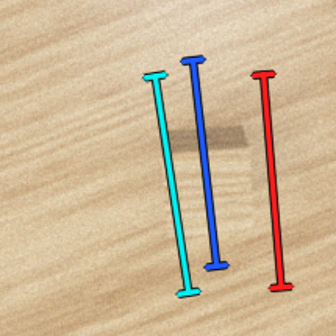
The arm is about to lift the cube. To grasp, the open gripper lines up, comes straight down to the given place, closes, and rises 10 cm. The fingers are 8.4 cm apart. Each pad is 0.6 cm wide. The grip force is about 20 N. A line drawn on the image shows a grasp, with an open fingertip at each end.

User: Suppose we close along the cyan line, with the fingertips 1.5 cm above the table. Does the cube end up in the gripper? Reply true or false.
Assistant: true
